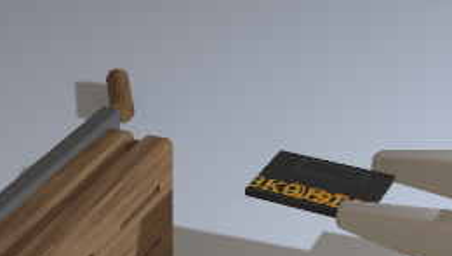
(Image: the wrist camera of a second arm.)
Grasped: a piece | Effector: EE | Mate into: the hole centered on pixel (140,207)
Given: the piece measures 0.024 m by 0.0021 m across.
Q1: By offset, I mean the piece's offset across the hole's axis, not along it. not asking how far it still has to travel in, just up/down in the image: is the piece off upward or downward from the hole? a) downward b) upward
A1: b
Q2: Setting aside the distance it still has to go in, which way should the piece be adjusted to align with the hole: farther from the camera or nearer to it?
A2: Nearer
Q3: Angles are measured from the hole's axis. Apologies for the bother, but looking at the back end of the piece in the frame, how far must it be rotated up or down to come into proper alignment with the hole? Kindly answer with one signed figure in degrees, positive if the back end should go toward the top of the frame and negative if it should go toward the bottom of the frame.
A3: +3°
